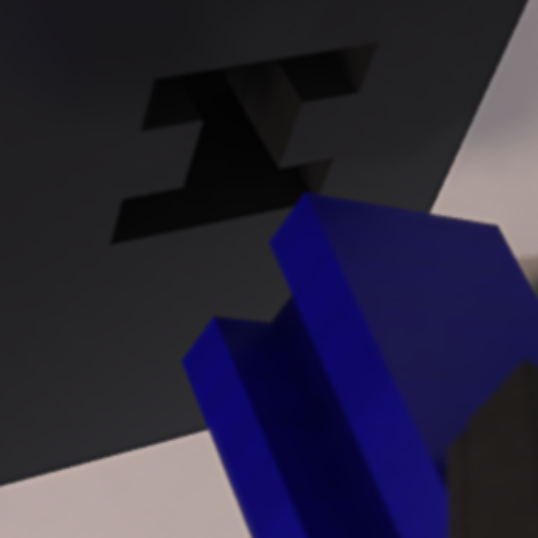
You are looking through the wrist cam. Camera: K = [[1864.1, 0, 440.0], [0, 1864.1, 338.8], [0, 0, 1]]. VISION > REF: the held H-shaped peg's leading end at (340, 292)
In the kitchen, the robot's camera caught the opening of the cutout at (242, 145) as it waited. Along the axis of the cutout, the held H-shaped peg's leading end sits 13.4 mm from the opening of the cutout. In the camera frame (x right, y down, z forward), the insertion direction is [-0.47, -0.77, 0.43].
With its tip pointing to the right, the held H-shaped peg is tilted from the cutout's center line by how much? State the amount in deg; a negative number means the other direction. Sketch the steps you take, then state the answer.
Tip at (340, 292)
10 mm back along its center line: (393, 404)
If it were straight, that would be at (406, 405)
The difference has a component of 11.0 px to the left
At about 14.94 px/mm, that's 11.0 / 14.94 = 0.7 mm
Its tail end leans asin(0.7 / 10) = 4° that way, so its tip points to the right
Final answer: 4

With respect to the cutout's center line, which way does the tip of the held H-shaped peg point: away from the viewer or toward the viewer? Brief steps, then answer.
Tip at (340, 292)
10 mm back along its center line: (393, 404)
If it were straight, that would be at (406, 405)
The difference has a component of 6.7 px toward the viewer
At about 6.13 px/mm, that's 6.7 / 6.13 = 1.1 mm
Its tail end leans asin(1.1 / 10) = 6° that way, so its tip points away from the viewer
Final answer: away

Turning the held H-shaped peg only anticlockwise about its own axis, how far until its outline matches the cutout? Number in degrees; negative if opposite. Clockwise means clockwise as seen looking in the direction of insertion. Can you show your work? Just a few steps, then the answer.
Across its tip, its midline runs from (279, 369) to (405, 209)
Matched to the cutout, that would run from (312, 368) to (371, 208)
So it's rolled about 18° clockwise
Final answer: 18

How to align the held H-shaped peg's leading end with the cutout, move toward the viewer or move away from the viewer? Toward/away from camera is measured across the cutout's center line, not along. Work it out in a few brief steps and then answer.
Tip at (340, 292), cutout at (242, 145)
Gap along the axis ≈ 13.4 mm
Pushed straight in, it lands at (259, 151)
Its miss has a component of 13.8 px away from the viewer
Scale that way ≈ 7.68 px/mm
Offset = 13.8 / 7.68 = 1.8 mm
Final answer: toward
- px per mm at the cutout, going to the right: 14.0
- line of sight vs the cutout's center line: 57°
